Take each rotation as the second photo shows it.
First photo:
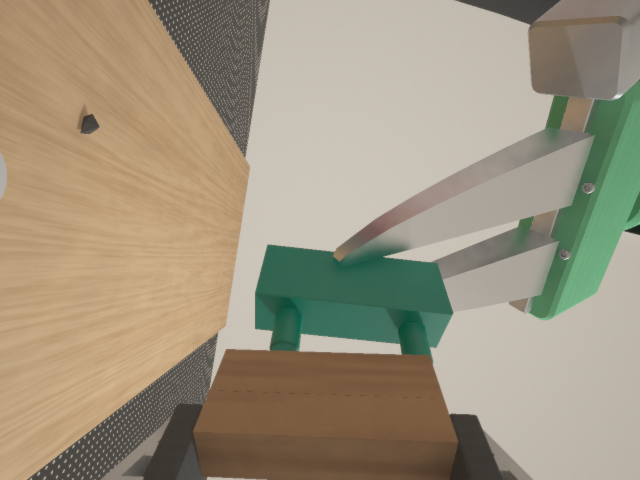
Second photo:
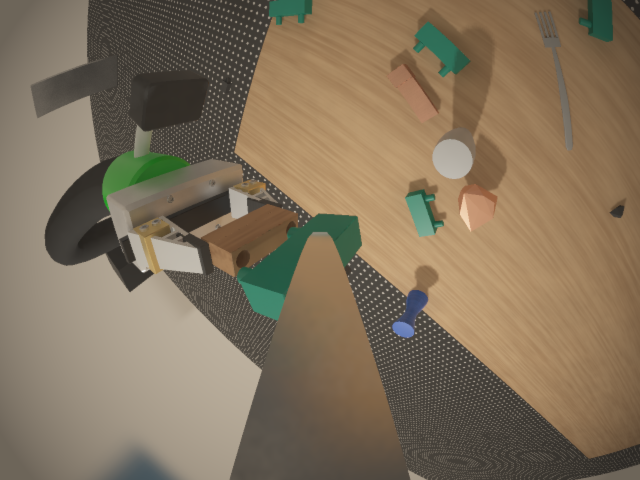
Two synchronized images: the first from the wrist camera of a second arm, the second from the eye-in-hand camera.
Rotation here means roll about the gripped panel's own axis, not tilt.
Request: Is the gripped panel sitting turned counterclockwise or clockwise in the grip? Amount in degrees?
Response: Counterclockwise, 6°
